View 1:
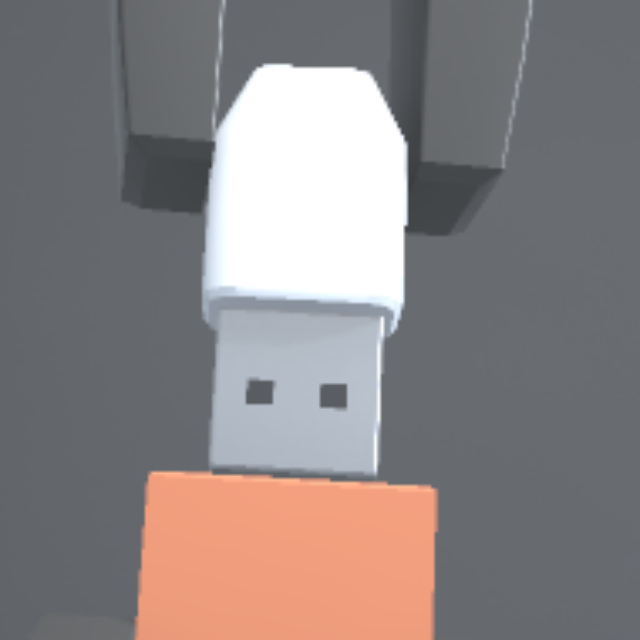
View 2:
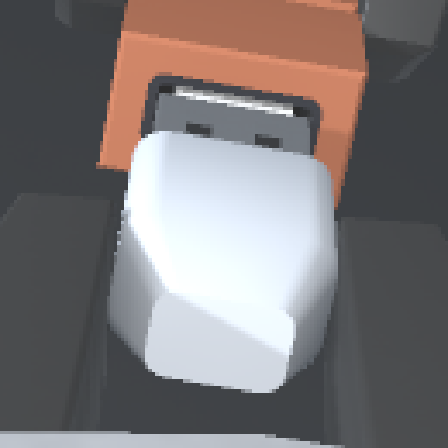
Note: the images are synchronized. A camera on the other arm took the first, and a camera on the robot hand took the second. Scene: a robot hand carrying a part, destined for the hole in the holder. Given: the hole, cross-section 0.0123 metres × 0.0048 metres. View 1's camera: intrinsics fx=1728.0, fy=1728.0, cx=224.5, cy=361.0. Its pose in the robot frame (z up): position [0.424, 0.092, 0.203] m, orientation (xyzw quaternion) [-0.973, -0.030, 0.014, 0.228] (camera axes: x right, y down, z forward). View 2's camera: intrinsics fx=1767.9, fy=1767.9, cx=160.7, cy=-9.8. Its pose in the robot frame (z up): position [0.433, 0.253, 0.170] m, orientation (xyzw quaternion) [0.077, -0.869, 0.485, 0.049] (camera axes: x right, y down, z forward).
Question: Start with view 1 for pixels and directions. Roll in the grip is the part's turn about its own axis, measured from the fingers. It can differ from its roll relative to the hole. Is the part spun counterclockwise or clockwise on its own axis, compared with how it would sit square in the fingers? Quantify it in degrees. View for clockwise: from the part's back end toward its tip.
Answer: clockwise, 6 degrees
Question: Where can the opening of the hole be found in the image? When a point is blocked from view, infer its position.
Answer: [290, 495]
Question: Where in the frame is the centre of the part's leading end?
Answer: [292, 478]
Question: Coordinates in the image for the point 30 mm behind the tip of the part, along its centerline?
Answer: [311, 96]
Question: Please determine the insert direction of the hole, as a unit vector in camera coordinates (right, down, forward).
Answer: [-0.06, 0.96, -0.28]
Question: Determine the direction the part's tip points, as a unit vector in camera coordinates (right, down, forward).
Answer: [-0.06, 0.96, -0.28]
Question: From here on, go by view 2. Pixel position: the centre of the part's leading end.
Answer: [229, 129]
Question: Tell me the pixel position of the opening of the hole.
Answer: [230, 123]
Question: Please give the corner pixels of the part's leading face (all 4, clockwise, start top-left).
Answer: [159, 91], [309, 117], [298, 167], [150, 141]
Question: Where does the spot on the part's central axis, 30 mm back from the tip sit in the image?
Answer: [219, 335]
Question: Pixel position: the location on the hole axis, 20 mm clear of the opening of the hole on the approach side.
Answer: [224, 247]
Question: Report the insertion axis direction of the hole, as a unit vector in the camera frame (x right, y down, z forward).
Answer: [0.06, -0.36, 0.93]
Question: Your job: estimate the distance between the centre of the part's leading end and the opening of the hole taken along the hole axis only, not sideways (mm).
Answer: 1.3 mm
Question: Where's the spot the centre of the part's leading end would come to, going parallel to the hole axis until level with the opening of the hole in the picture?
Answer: [229, 122]
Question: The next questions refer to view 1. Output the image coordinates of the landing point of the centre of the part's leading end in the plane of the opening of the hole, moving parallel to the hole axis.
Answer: [291, 495]
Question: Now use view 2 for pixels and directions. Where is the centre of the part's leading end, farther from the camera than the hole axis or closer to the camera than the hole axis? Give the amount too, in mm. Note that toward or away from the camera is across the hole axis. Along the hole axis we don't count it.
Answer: 0.0 mm
